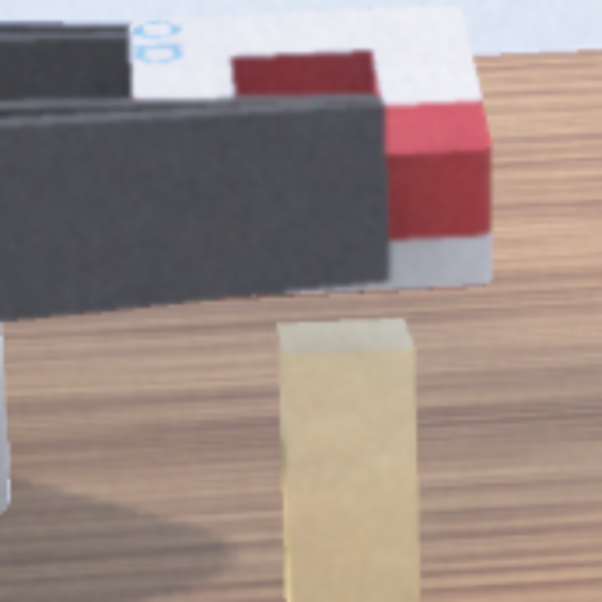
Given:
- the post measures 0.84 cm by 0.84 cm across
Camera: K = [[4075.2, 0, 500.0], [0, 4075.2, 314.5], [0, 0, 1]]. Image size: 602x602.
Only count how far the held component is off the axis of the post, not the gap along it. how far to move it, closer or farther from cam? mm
closer, 1.6 mm
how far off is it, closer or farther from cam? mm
farther, 1.6 mm
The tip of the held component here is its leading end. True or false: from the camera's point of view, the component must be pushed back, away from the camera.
False
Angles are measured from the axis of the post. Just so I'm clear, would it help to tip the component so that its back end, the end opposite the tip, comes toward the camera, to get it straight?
No
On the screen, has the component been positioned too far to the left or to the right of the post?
It has been positioned too far to the left.
